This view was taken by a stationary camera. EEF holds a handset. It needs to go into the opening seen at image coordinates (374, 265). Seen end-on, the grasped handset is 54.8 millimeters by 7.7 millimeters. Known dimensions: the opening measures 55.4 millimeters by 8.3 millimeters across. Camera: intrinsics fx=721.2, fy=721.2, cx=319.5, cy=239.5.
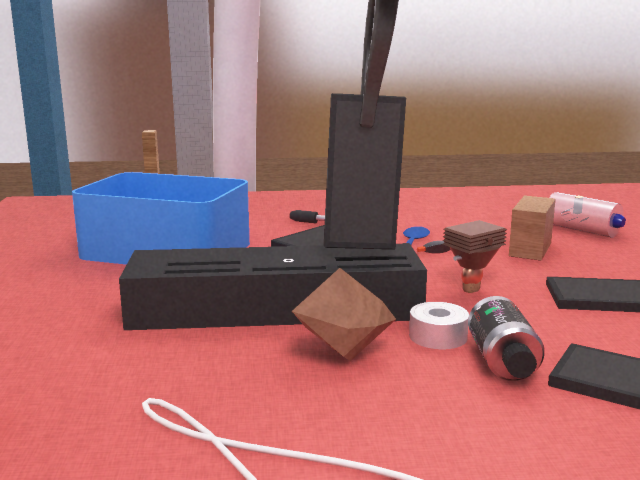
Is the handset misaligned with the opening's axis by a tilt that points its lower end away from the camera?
no
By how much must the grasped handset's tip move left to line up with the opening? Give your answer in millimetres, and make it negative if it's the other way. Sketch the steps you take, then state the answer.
Lower end at (359, 247), opening at (374, 265)
Gap along the axis ≈ 11.6 mm
Pushed straight in, it lands at (359, 262)
Its miss has a component of 15.5 px left
Scale that way ≈ 1.31 px/mm
Offset = 15.5 / 1.31 = 11.8 mm
So: -11.8
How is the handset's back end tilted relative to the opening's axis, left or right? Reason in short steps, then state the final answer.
Lower end at (359, 247)
50 mm back along its center line: (363, 183)
If it were straight, that would be at (360, 183)
The difference has a component of 2.9 px right
At about 1.34 px/mm, that's 2.9 / 1.34 = 2.2 mm
Its back end leans asin(2.2 / 50) = 3° that way, so its lower end points left
So: right
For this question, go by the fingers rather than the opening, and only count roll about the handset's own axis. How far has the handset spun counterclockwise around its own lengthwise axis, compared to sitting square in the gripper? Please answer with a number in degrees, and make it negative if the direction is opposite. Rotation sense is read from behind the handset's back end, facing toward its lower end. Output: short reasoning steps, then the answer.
Across its lower end, its midline runs from (324, 246) to (393, 248)
Square in the fingers, that would run from (324, 246) to (393, 248)
So it's rolled about 0°
So: 0
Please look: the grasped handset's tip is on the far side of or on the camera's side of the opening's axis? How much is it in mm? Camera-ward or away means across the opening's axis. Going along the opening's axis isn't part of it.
Unclear from this view: probably between 1.0 mm to the camera's side and 9.0 mm to the far side. A closer look or another angle would help.
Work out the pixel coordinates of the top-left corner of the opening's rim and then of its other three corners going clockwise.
(337, 264), (409, 262), (411, 266), (338, 268)
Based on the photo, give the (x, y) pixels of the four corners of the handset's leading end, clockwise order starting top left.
(324, 245), (392, 247), (394, 249), (325, 247)
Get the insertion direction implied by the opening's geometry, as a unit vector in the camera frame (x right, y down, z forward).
[0.00, 0.96, 0.30]
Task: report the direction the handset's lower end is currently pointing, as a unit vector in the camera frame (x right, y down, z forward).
[-0.05, 0.98, 0.21]
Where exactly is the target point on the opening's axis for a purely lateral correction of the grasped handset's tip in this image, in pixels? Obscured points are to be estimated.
(374, 251)
